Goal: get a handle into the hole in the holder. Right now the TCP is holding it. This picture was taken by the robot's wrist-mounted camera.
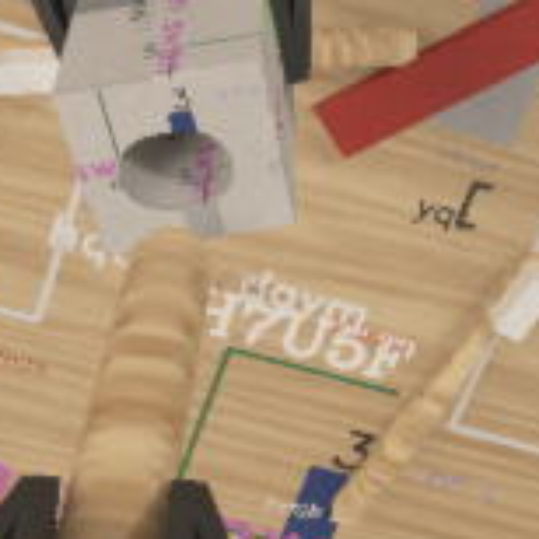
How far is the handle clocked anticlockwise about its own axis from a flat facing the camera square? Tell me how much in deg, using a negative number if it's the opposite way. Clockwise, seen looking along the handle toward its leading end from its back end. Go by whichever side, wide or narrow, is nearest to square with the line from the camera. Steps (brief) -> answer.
Across its leading end, its midline runs from (151, 237) to (201, 244)
Square to the camera, that would run from (151, 235) to (201, 245)
So it's rolled about 4° anticlockwise
Answer: +4
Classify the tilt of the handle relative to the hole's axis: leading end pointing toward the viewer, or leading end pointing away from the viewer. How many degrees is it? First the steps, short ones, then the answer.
Leading end at (176, 240)
30 mm back along its center line: (135, 425)
If it were straight, that would be at (158, 414)
The difference has a component of 12.7 px away from the viewer
At about 6.1 px/mm, that's 12.7 / 6.1 = 2.1 mm
Its back end leans asin(2.1 / 30) = 4° that way, so its leading end points toward the viewer
Answer: 4° toward
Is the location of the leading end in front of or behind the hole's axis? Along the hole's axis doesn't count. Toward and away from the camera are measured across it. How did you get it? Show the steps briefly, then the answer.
Leading end at (176, 240), hole at (175, 171)
Gap along the axis ≈ 11.0 mm
Pushed straight in, it lands at (182, 189)
Its miss has a component of 18.1 px away from the viewer
Scale that way ≈ 5.53 px/mm
Offset = 18.1 / 5.53 = 3.3 mm
Answer: behind
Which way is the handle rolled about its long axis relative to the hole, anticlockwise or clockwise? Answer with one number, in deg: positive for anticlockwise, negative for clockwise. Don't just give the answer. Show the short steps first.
Across its leading end, its midline runs from (151, 237) to (201, 244)
Matched to the hole, that would run from (152, 242) to (201, 238)
So it's rolled about 18° clockwise
Answer: -18
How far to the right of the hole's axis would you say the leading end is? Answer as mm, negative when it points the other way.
+1.1
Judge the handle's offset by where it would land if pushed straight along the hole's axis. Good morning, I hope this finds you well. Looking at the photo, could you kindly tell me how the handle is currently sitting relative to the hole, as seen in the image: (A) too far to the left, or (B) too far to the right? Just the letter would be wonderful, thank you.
B
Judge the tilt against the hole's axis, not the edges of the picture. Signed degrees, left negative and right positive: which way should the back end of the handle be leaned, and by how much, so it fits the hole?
+5°
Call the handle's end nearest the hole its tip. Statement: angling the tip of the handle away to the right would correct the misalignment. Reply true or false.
false
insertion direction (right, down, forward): [-0.07, -0.48, 0.88]
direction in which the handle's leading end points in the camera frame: [0.03, -0.53, 0.85]
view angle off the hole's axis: 38°
